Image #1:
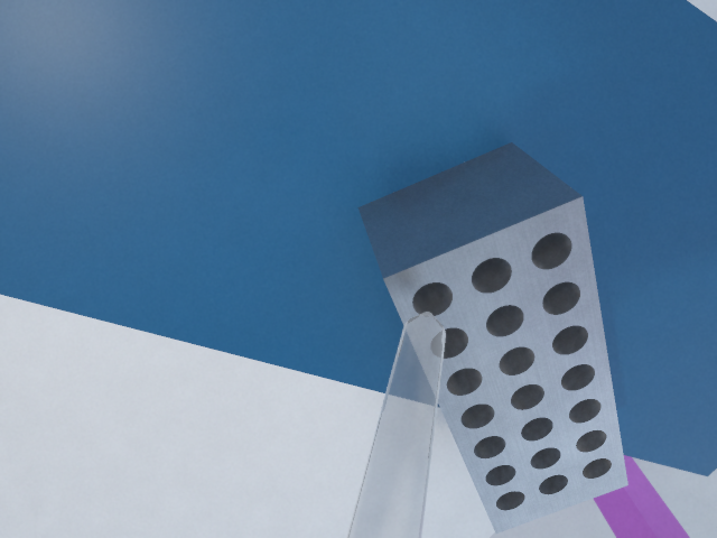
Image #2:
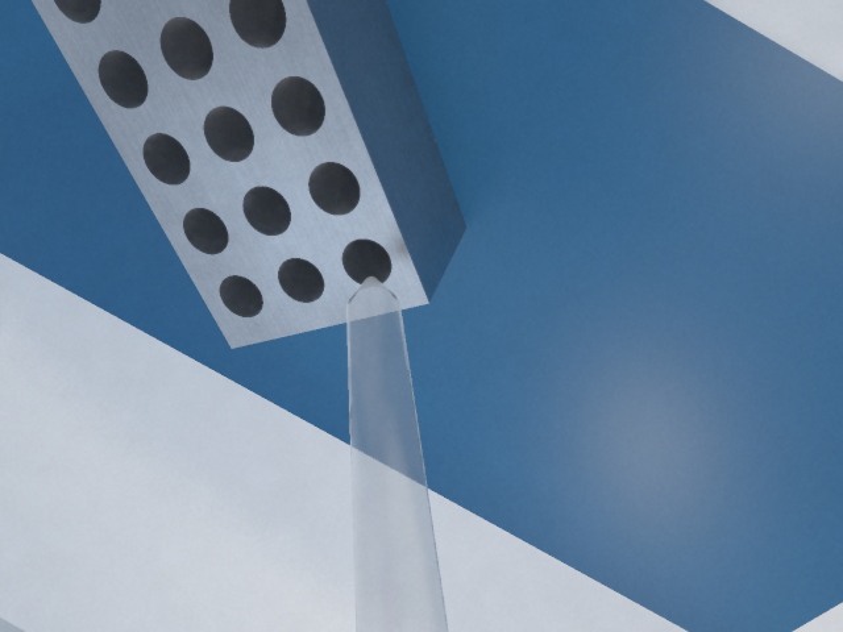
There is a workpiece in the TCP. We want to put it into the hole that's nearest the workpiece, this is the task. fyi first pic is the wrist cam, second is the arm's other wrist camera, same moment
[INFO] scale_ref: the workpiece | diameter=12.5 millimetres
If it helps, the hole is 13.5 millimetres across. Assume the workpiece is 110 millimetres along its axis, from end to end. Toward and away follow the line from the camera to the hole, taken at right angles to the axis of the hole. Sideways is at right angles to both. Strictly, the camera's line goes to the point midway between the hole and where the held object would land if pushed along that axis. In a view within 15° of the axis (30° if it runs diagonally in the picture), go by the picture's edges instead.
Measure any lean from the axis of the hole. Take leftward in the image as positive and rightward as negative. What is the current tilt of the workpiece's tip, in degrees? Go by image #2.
21°

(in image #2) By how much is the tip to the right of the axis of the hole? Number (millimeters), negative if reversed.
4

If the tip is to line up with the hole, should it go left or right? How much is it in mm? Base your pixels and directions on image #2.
Left, 4 mm

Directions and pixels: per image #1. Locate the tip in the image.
(427, 316)

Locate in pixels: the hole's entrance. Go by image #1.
(432, 299)

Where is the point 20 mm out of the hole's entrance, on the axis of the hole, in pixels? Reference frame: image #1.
(450, 338)

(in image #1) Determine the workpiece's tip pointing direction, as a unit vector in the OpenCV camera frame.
[0.21, -0.39, 0.90]

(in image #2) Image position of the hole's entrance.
(366, 263)

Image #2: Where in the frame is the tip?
(371, 281)

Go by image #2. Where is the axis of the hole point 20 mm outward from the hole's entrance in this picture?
(339, 299)

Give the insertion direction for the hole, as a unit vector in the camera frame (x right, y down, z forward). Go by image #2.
[0.24, -0.49, 0.84]

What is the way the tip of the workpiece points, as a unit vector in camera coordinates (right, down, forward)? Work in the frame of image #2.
[-0.11, -0.61, 0.79]

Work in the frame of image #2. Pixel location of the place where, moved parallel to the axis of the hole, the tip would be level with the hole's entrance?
(382, 266)

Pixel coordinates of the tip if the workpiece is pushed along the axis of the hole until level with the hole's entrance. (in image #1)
(420, 299)

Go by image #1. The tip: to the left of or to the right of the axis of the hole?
Left

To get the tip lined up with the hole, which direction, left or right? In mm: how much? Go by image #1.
Right, 4 mm

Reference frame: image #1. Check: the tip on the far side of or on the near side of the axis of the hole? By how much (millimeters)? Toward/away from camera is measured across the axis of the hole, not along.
Near side, 2 mm
